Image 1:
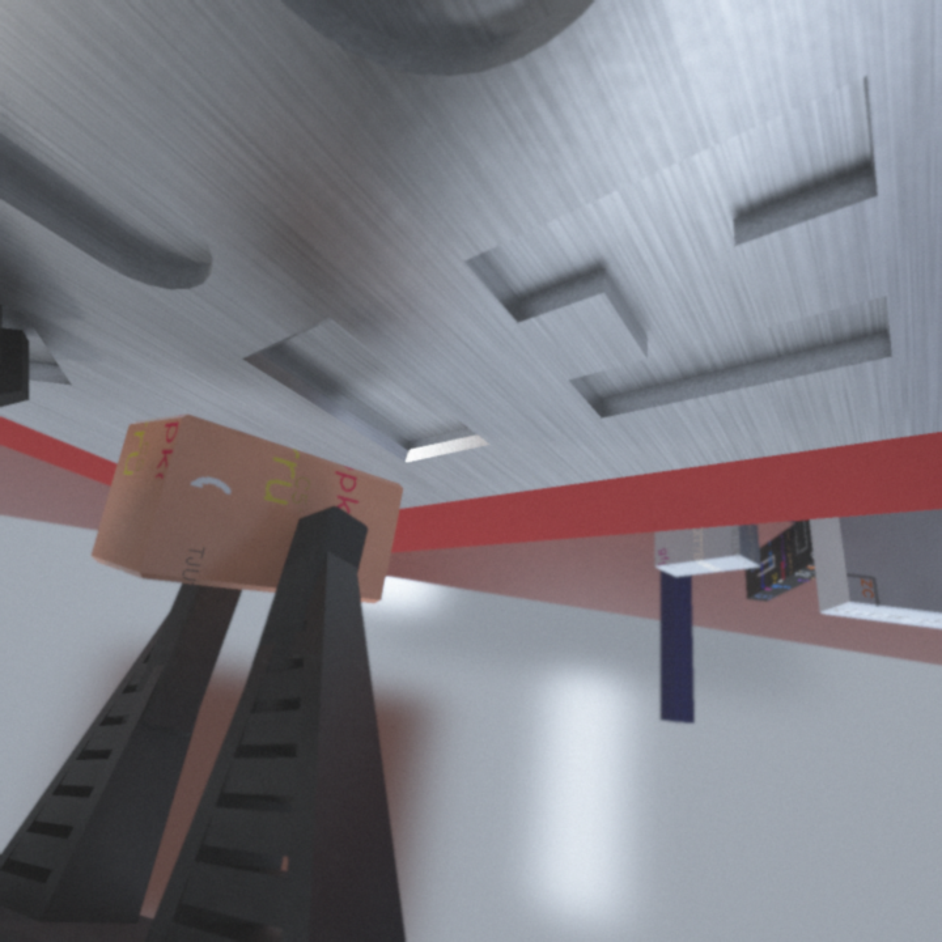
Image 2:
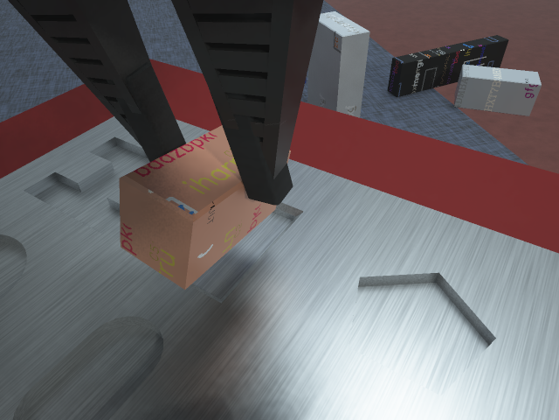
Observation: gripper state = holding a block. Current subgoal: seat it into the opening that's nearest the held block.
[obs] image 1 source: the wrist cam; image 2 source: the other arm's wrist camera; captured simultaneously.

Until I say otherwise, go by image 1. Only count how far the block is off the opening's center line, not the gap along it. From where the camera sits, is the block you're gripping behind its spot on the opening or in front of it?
In front

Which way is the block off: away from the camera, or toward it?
toward

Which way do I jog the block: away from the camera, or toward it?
away

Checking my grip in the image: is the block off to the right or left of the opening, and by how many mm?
Left, 14.0 mm

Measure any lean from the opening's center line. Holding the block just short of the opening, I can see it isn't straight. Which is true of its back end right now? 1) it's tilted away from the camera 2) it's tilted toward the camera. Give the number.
1

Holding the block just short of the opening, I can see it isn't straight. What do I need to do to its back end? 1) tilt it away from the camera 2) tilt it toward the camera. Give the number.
2
